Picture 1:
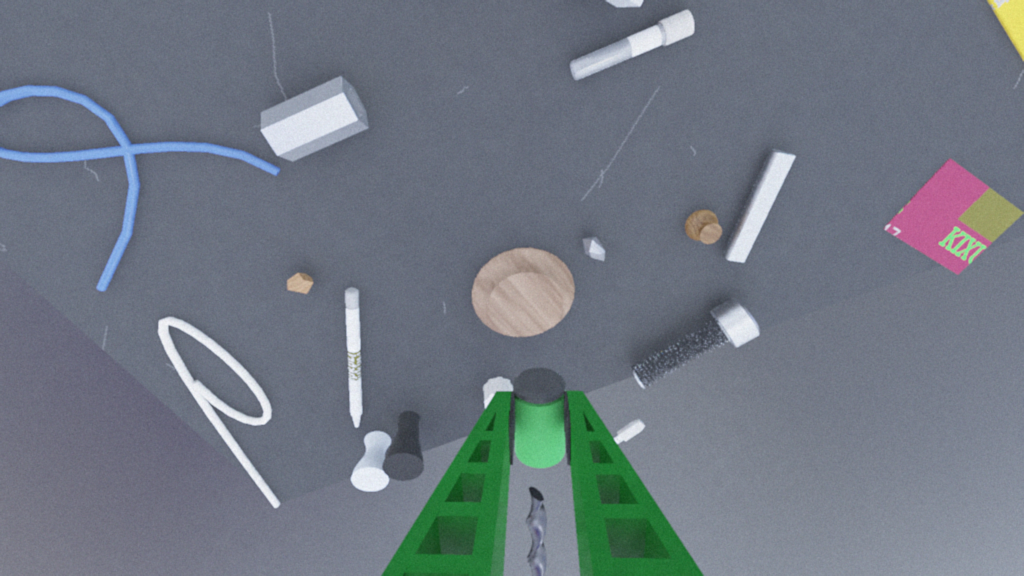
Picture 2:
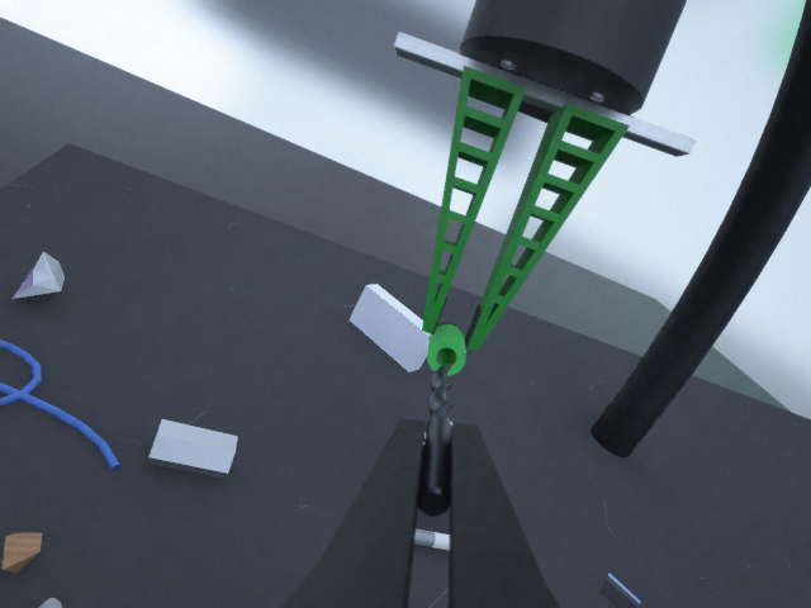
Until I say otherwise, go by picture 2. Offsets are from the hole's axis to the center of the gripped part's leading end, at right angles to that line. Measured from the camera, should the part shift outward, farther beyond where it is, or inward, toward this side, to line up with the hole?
Outward

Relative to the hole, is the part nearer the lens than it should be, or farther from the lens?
Nearer

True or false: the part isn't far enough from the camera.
True

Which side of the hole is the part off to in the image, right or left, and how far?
Left, 1.1 mm
